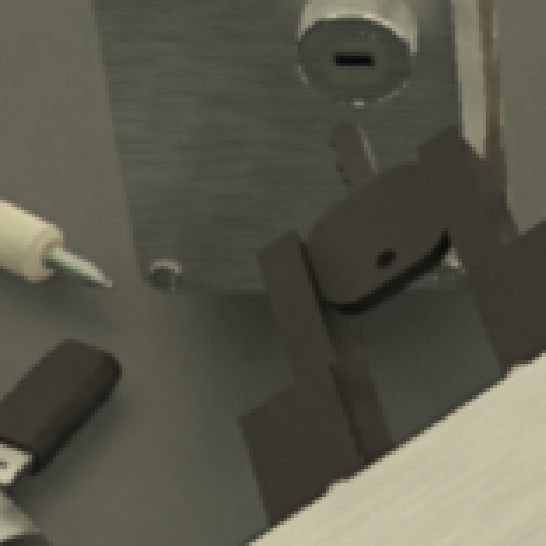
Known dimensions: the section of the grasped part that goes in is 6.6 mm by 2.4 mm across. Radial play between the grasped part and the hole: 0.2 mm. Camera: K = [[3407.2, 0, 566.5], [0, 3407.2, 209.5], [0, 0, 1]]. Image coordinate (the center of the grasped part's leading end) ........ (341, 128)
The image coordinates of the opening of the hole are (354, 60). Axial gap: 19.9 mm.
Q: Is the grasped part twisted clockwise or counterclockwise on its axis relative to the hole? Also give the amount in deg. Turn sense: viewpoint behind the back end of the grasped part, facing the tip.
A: Can't tell exactly from this view: somewhere between 11.0 degrees counterclockwise and 40.0 degrees counterclockwise. A closer look or another angle would help.
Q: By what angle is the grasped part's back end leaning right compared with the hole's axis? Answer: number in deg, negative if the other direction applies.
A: 16.3
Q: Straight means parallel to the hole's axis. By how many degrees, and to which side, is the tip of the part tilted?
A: 16.3° to the left
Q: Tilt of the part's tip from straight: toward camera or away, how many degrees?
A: Away, 5.1°
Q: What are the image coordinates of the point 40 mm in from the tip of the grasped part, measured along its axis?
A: (390, 263)
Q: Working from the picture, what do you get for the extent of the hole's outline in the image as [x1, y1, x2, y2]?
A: [334, 53, 374, 66]
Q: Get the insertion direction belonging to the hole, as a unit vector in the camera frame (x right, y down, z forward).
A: [0.03, -0.65, 0.76]
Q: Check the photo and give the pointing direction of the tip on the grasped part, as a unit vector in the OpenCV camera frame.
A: [-0.26, -0.59, 0.76]
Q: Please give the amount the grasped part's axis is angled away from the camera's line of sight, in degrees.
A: 37.5 degrees
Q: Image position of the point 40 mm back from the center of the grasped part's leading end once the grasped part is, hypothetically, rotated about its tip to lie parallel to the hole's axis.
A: (321, 277)
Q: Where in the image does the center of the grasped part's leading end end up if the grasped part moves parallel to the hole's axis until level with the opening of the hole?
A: (350, 59)
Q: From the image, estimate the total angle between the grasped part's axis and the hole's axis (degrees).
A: 17.1 degrees
